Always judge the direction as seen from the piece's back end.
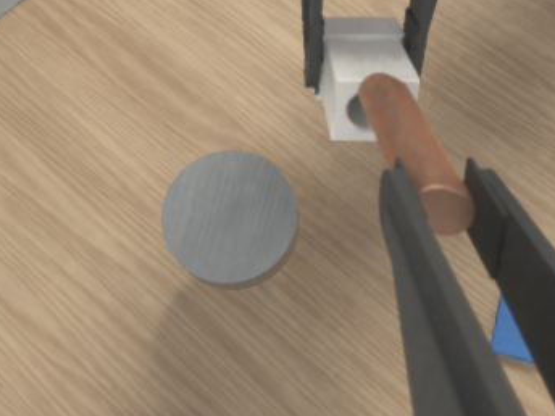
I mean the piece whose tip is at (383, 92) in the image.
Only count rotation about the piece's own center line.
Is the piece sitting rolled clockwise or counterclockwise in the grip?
Clockwise
